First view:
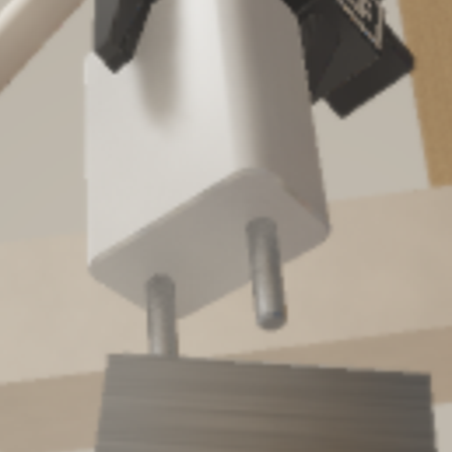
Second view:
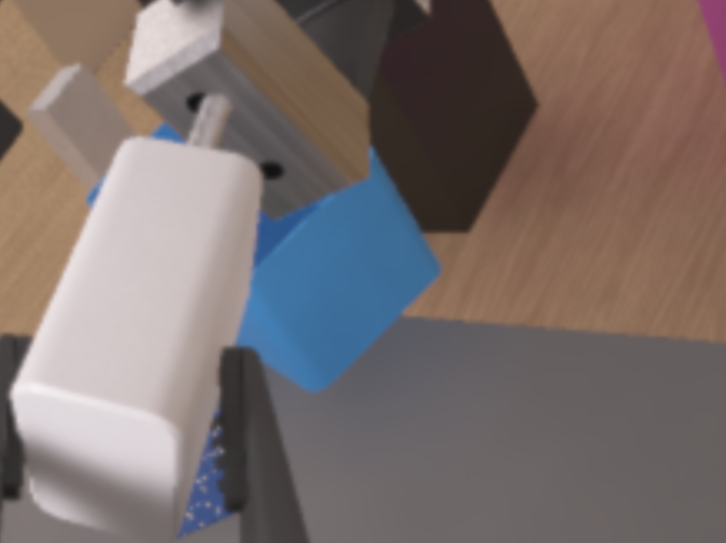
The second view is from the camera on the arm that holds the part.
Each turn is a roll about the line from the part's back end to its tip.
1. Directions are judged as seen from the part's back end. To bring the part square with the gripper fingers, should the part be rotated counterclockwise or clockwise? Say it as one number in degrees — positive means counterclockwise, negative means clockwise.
-6
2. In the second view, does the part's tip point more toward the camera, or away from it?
away
